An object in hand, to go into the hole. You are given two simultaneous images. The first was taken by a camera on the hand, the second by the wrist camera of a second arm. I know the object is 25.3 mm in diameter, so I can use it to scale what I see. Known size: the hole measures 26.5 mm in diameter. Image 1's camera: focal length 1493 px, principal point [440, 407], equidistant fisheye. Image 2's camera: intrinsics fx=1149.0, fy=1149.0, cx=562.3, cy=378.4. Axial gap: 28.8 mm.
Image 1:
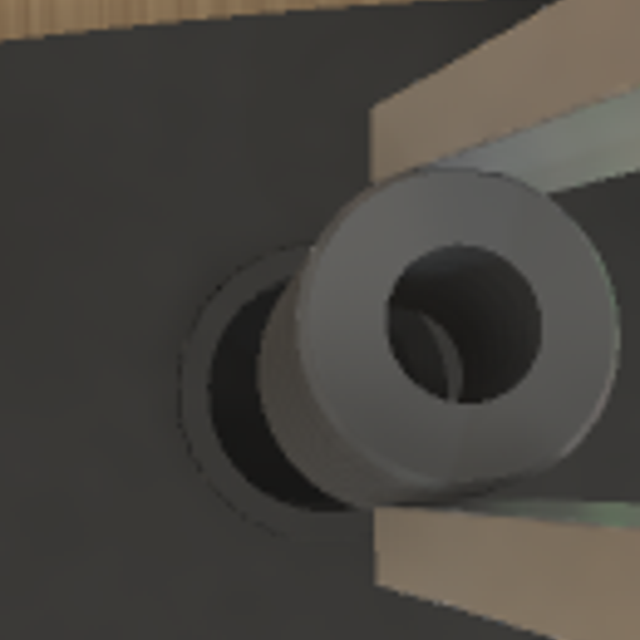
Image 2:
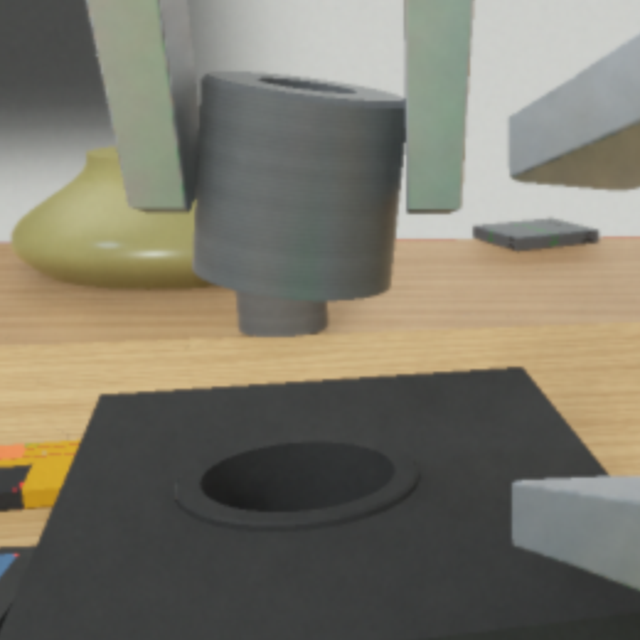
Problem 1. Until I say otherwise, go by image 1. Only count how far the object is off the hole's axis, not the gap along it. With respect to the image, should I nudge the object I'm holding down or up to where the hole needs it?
down
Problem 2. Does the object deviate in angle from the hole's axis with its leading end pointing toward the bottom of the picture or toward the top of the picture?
down
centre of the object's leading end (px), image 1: [397, 374]
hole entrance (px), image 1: [329, 391]
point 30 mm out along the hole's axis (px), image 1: [374, 387]
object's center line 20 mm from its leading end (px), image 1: [451, 333]
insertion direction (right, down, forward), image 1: [-0.21, 0.00, 0.98]
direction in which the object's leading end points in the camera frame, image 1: [-0.24, 0.14, 0.96]
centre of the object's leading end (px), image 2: [293, 274]
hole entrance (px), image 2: [299, 474]
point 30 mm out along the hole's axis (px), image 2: [285, 262]
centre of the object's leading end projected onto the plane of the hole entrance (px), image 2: [306, 479]
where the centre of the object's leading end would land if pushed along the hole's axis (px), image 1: [349, 379]
